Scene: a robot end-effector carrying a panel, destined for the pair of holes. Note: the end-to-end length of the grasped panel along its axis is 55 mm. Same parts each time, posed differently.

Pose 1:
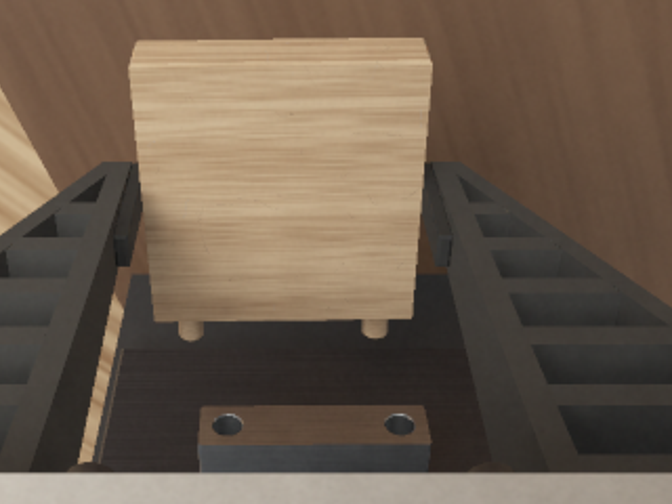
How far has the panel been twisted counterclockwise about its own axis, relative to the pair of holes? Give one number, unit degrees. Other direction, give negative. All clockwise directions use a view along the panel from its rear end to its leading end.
0
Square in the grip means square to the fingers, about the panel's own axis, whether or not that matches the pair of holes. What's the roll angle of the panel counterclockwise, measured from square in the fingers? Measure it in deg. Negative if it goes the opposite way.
0
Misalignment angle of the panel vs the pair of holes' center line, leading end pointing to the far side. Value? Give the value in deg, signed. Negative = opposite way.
3
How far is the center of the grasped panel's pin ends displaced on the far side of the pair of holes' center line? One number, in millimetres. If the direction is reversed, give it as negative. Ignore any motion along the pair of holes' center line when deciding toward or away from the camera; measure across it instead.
0
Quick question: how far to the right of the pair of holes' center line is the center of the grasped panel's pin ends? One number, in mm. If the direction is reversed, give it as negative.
-6
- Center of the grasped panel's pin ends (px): [283, 333]

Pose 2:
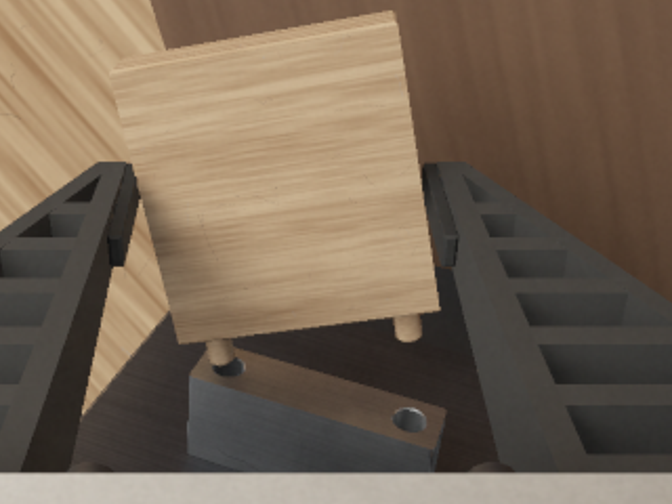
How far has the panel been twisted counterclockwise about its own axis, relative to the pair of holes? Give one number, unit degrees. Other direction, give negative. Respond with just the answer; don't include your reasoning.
16
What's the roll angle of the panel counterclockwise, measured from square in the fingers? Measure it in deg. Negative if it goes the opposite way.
-5
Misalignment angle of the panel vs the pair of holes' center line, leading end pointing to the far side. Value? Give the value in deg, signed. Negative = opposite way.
-7
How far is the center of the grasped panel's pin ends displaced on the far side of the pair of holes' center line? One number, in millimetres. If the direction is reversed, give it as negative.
5
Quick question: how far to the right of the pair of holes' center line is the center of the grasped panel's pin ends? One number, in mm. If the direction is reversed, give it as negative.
-1
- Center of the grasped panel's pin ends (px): [315, 349]
